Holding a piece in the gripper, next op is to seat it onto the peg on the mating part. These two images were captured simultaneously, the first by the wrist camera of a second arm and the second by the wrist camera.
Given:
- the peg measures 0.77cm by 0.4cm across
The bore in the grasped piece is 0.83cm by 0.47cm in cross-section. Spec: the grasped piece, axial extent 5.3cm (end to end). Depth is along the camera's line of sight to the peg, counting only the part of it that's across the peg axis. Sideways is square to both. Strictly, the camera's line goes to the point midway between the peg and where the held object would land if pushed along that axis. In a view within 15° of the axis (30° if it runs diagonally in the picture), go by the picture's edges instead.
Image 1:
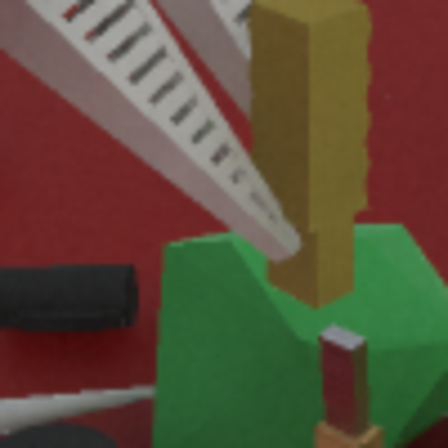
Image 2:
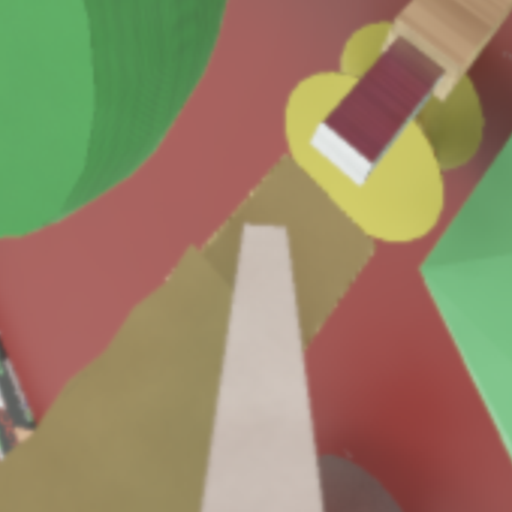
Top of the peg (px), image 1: (342, 337)
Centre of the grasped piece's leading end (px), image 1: (310, 286)
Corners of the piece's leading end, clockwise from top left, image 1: (264, 282), (304, 263), (355, 291), (315, 311)
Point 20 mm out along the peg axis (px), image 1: (336, 244)
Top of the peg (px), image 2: (340, 153)
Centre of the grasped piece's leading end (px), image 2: (317, 216)
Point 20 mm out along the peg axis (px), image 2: (245, 268)
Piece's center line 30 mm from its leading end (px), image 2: (127, 455)
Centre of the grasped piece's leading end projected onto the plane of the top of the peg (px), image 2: (371, 147)
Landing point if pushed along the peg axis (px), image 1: (314, 343)

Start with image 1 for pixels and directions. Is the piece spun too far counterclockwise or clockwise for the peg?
Clockwise

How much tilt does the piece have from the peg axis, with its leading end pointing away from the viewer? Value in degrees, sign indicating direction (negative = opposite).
-3

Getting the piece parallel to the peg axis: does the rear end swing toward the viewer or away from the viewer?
Toward

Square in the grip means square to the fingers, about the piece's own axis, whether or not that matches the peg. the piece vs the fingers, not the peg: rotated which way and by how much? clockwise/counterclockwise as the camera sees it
clockwise, 24°

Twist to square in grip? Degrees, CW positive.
-24°

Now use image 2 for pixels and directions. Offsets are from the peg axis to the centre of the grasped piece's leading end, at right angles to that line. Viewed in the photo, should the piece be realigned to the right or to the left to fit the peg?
Left

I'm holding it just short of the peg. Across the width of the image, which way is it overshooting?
To the right.
